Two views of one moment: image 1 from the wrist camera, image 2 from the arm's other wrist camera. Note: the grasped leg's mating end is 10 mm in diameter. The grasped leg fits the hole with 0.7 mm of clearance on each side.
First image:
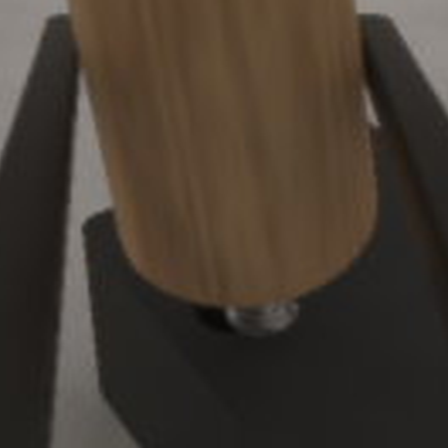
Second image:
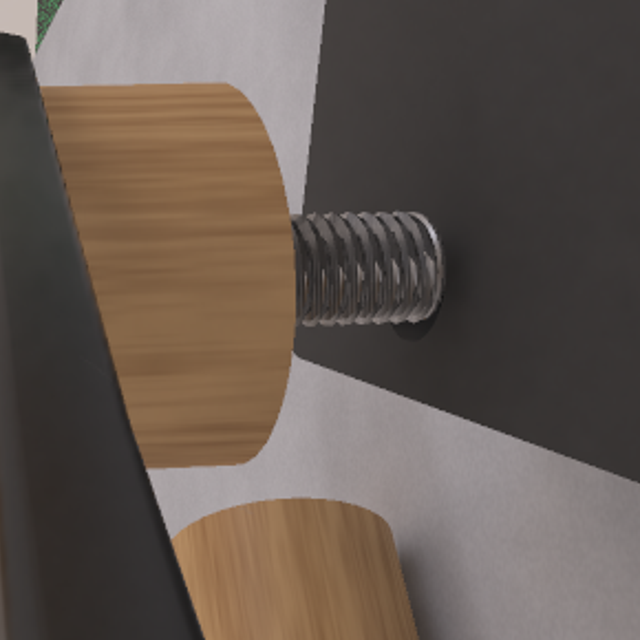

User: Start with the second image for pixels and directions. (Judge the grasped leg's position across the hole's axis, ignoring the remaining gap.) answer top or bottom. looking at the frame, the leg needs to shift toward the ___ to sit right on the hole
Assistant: bottom

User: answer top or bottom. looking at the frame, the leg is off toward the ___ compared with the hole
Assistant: top

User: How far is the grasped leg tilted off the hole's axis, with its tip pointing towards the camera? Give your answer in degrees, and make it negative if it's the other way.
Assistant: -1

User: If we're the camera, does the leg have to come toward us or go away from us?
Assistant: away from us

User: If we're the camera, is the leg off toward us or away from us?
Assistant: toward us

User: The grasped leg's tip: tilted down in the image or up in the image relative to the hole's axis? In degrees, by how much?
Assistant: 7° up

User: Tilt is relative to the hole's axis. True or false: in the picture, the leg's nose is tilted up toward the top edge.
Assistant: True

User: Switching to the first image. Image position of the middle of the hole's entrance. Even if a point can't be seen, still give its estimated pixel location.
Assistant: (233, 303)

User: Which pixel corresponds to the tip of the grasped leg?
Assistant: (262, 308)

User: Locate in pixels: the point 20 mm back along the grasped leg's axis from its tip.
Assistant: (244, 198)

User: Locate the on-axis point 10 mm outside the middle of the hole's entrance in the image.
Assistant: (230, 246)

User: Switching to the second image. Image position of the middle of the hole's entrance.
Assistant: (413, 280)

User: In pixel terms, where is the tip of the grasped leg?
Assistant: (419, 266)

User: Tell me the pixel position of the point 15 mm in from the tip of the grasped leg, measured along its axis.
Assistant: (257, 271)

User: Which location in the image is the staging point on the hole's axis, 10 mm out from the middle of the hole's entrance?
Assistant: (310, 270)

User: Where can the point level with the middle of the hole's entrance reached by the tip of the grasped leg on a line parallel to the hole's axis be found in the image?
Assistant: (443, 268)

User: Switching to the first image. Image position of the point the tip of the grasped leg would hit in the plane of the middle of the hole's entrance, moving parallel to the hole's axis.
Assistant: (263, 321)
